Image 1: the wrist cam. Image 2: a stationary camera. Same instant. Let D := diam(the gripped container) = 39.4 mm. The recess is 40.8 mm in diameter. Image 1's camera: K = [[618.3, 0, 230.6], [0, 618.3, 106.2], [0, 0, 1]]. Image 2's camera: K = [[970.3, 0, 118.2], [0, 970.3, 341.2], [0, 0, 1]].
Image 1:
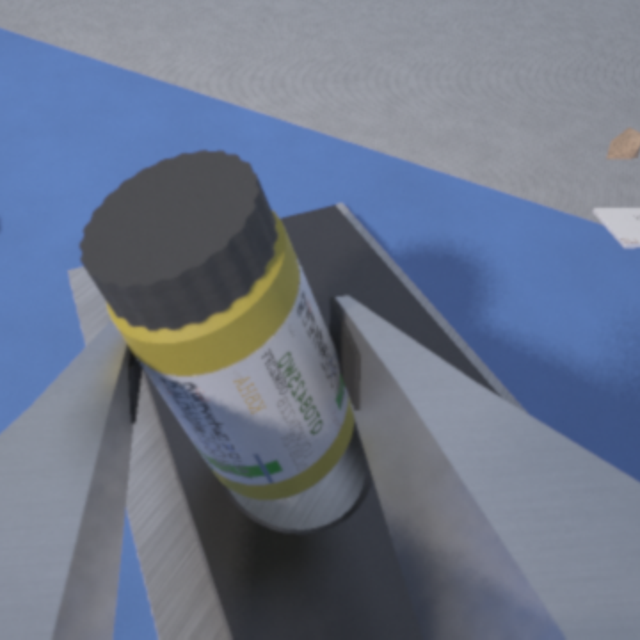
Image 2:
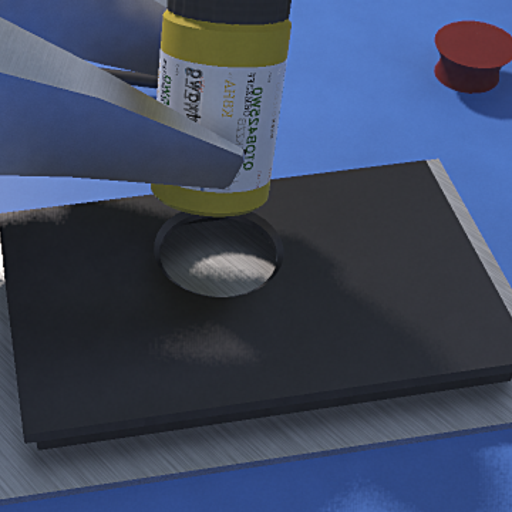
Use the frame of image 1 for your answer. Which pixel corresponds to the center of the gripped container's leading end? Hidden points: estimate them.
[278, 420]
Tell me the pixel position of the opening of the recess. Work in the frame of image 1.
[291, 444]
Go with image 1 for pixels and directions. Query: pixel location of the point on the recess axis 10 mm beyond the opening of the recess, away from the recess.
[294, 421]
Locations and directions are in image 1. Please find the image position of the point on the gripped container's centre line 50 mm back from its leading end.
[207, 285]
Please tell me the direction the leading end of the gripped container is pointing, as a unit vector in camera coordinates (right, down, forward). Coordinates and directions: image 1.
[0.34, 0.81, 0.48]
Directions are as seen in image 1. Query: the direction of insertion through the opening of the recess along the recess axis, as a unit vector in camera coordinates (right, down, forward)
[-0.04, 0.87, 0.49]
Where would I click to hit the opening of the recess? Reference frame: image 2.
[218, 248]
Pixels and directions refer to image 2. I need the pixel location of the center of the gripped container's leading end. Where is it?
[208, 196]
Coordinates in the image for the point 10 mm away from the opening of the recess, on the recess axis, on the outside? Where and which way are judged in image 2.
[220, 227]
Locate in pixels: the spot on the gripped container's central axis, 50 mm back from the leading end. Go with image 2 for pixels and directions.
[224, 44]
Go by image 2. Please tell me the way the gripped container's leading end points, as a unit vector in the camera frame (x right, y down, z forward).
[-0.05, 0.87, 0.49]
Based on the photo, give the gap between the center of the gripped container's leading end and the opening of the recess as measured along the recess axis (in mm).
18.6 mm
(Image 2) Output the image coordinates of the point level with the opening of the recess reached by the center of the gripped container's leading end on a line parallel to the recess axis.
[205, 235]
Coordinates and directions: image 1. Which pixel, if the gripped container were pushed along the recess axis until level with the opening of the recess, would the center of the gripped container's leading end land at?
[273, 463]
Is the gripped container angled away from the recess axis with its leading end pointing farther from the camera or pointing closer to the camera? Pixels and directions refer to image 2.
Closer
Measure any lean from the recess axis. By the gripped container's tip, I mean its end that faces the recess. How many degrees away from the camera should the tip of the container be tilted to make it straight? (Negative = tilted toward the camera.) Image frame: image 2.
22°
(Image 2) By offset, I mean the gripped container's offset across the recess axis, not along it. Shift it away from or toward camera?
Toward
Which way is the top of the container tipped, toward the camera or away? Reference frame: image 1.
toward
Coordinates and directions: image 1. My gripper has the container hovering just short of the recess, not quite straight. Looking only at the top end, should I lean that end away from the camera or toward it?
Away from the camera.
